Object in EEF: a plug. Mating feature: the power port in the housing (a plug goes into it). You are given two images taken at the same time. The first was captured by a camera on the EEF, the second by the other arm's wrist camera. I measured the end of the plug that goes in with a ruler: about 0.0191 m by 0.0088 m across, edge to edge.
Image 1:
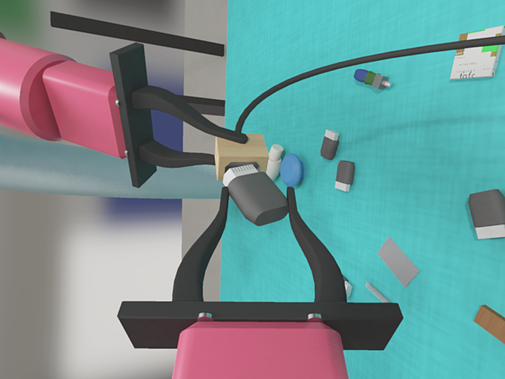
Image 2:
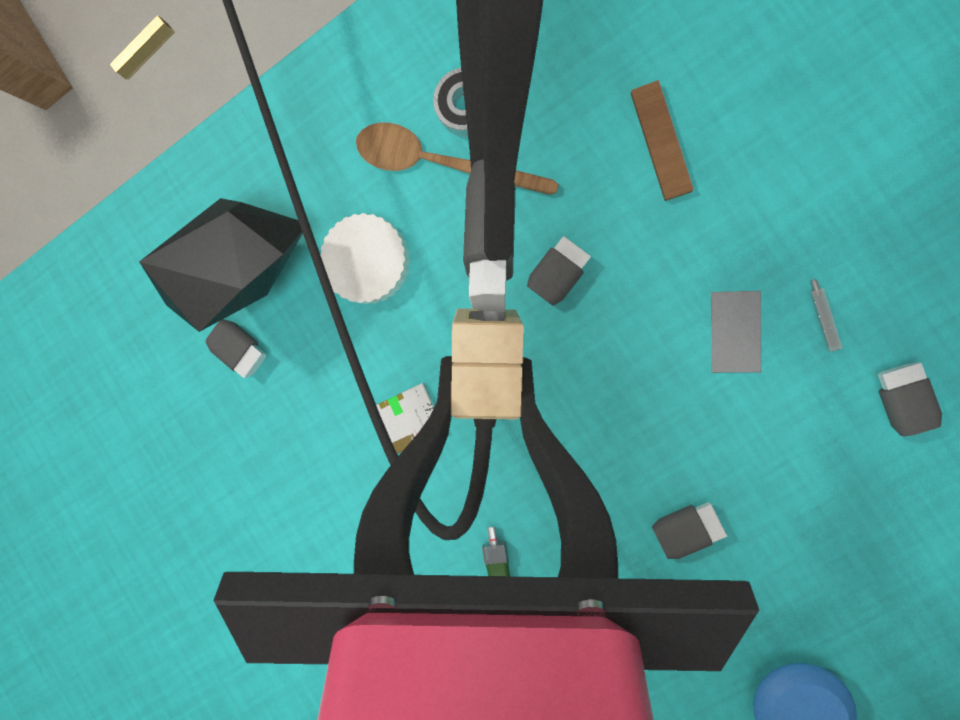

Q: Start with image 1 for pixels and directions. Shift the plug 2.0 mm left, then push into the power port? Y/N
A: No. That move goes the wrong way. Swing the plug's rear end 20° left and 6° towards the camera, pivoting on its tip. Twist it 3° counterclockwise, as seen from its rear end. Move the plug 2.0 mm right. Then slide it straight in.
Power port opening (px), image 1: [242, 168]
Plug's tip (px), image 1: [239, 172]
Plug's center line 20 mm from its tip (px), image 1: [257, 196]
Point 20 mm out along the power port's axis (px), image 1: [247, 193]
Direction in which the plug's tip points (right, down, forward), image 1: [-0.47, -0.63, 0.62]
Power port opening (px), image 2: [487, 315]
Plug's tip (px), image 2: [487, 303]
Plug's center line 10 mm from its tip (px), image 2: [489, 265]
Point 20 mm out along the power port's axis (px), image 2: [489, 236]
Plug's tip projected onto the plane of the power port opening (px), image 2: [487, 316]
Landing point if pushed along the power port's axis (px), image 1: [239, 168]
